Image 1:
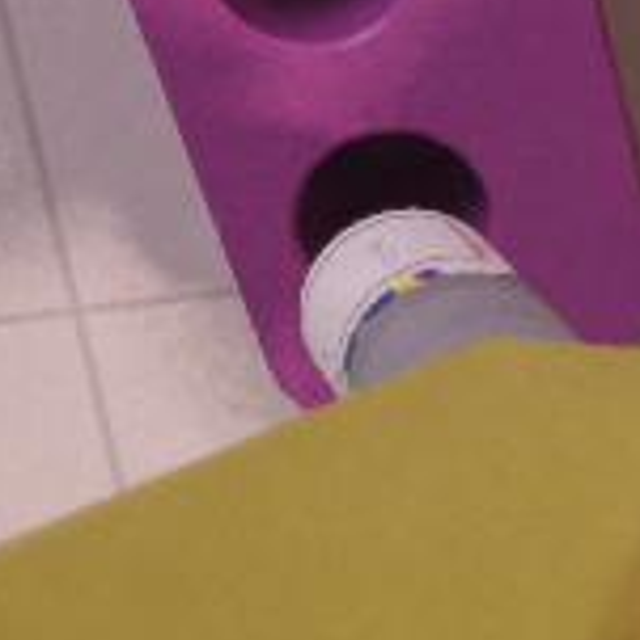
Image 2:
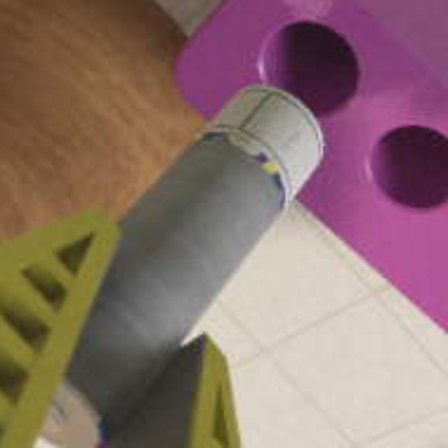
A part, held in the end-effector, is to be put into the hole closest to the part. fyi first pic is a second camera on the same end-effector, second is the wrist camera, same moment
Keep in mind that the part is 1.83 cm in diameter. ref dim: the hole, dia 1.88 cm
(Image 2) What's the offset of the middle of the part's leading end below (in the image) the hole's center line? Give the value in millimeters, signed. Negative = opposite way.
0
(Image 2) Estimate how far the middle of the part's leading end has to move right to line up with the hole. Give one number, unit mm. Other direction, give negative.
-1
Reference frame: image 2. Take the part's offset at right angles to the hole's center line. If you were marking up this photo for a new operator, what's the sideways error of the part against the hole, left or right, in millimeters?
Right, 1 mm
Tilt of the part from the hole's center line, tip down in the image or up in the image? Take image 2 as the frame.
up
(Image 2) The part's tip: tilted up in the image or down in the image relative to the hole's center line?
up
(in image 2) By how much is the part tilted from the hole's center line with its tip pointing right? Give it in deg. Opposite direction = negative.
9.9
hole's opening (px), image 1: (396, 224)
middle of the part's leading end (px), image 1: (404, 304)
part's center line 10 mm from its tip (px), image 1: (437, 345)
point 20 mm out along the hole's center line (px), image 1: (409, 297)
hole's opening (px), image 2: (308, 69)
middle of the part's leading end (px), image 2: (276, 130)
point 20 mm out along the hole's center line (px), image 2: (277, 117)
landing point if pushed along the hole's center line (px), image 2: (314, 72)
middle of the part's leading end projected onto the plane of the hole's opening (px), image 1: (389, 216)
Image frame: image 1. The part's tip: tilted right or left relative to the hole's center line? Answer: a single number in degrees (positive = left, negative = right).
12.3
